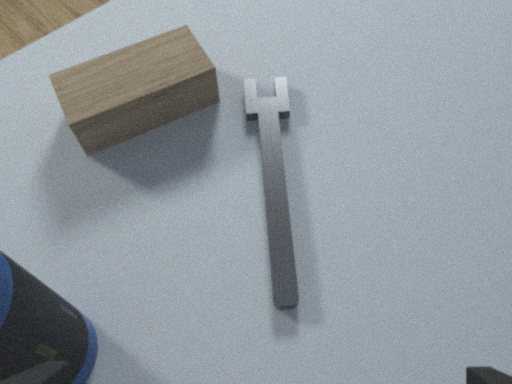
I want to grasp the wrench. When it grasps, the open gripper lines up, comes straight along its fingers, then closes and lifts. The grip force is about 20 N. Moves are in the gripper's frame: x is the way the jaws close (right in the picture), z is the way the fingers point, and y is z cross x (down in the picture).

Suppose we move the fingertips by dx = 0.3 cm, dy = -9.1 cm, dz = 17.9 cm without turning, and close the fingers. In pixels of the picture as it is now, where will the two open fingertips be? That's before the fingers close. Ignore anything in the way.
(193, 128) and (351, 128)

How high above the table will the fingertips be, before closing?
1.6 cm

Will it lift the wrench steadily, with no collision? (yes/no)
no

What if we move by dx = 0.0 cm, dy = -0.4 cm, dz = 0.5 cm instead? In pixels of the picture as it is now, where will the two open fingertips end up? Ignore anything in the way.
(80, 351) and (457, 356)

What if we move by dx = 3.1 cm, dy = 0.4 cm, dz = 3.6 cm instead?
(205, 343) and (510, 347)

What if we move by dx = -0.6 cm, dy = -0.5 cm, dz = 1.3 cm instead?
(70, 337) and (424, 342)

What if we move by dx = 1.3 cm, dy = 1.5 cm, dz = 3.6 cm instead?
(153, 375) and (456, 379)

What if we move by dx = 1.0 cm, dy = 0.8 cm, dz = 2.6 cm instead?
(135, 364) and (459, 369)

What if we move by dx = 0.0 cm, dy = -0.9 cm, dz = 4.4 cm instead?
(125, 299) and (412, 301)
